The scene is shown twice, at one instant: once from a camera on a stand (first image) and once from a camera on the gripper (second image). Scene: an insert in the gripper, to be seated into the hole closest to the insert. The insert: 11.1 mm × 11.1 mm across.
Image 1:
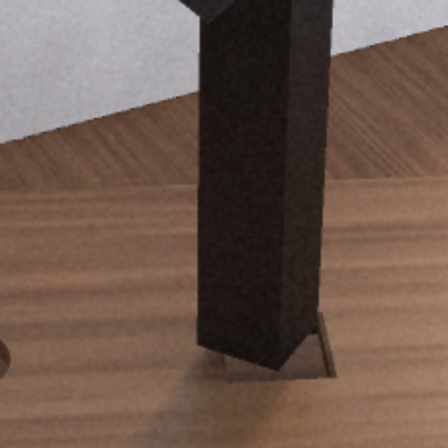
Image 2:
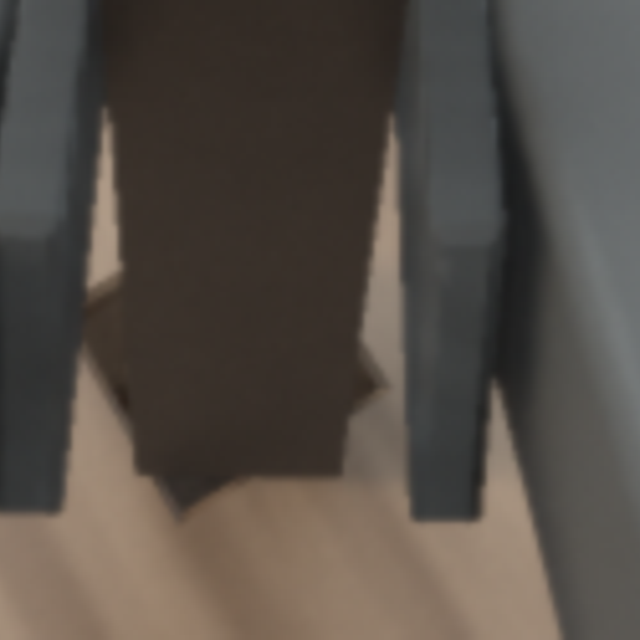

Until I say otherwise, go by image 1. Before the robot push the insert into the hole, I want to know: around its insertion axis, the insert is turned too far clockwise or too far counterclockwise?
Too far clockwise

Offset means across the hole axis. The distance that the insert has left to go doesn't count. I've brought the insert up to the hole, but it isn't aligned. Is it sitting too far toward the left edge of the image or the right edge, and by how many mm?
The left edge, 2 mm

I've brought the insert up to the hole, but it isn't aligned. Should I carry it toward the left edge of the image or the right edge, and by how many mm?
The right edge, 2 mm

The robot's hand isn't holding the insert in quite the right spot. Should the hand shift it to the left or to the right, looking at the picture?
It should shift it to the right.
